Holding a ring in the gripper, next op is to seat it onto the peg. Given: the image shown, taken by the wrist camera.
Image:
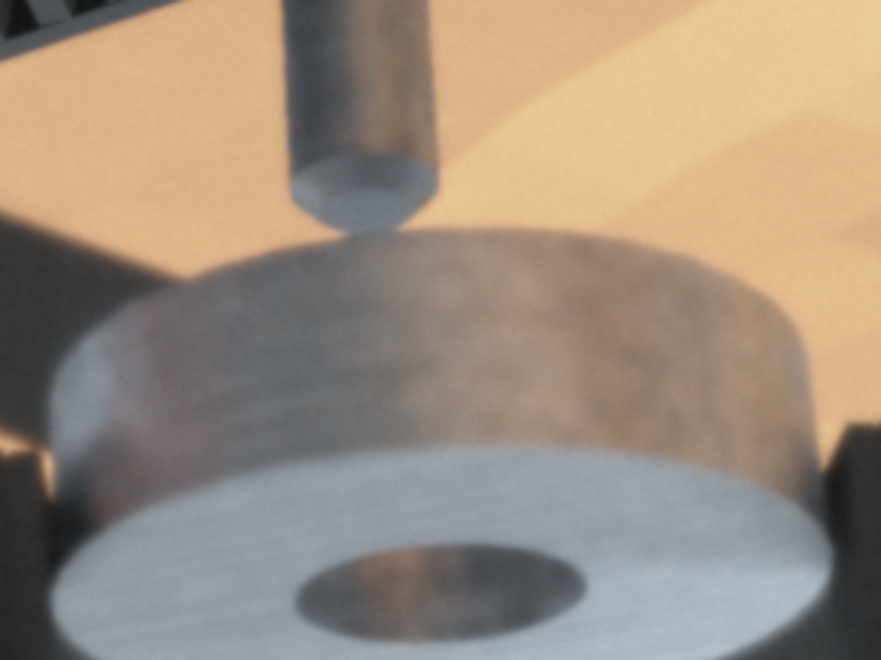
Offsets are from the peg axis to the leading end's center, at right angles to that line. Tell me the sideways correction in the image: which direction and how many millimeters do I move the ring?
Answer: Left, 2.3 mm

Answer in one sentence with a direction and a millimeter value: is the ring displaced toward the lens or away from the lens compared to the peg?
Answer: It is displaced 1.5 mm toward the lens.

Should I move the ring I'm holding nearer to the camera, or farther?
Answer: I should move it farther.

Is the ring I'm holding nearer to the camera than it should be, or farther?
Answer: It's nearer than it should be.
